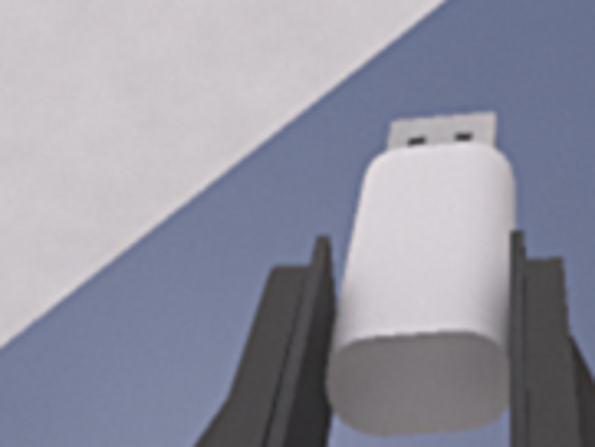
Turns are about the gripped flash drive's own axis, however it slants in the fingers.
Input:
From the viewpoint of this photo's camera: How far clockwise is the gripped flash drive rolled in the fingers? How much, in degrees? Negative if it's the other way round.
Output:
-4
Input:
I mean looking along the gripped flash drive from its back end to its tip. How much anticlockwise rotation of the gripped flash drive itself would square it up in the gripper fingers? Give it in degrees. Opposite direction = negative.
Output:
-4
